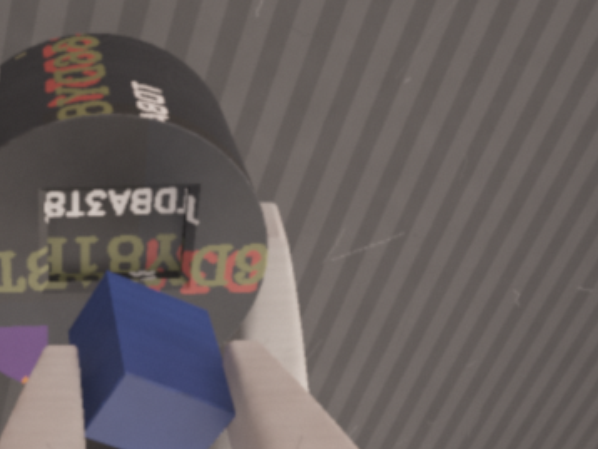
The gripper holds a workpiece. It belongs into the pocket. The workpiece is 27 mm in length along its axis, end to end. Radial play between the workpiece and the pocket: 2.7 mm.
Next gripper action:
Turn the workpiece 27 deg counterclockwise, as seen from its back end. Move the workpiece 7 mm closer to the camera. Then slide it straight in.
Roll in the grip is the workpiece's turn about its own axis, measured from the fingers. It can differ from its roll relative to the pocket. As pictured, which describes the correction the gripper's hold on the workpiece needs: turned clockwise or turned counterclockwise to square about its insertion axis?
It needs to be turned counterclockwise.
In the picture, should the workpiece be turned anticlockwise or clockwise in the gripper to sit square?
anticlockwise
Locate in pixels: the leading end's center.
(136, 320)
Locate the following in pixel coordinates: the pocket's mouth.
(117, 241)
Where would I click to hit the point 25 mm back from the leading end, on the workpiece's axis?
(157, 417)
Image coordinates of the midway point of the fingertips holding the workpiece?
(149, 370)
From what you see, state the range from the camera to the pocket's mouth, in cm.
16.8 cm
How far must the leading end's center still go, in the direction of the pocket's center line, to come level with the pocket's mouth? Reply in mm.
15 mm
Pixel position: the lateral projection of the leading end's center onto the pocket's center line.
(124, 288)
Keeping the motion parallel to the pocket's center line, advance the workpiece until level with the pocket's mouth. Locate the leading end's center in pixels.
(128, 271)
